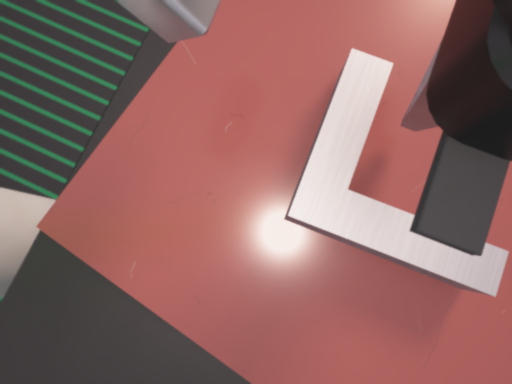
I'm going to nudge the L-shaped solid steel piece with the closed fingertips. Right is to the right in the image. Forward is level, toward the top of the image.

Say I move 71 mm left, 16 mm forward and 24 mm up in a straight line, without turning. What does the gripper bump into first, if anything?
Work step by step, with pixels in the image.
Path of the gripper's tip: (408, 125) to (278, 76)
Height above the table: 13 mm to 37 mm
After 18 mm, a finger hits the L-shaped solid steel piece at (376, 105).
Answer: The L-shaped solid steel piece
